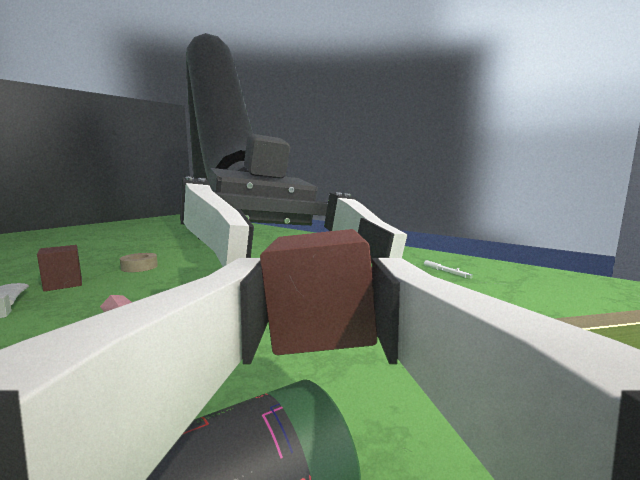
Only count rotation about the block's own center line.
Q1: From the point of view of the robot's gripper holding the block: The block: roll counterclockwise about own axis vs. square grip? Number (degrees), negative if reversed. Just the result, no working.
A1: +6

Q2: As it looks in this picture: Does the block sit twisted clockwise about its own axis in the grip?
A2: no

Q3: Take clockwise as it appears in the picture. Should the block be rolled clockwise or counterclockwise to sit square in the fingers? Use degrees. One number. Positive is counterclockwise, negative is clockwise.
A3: -6

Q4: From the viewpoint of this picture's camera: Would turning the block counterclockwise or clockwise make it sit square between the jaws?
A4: clockwise
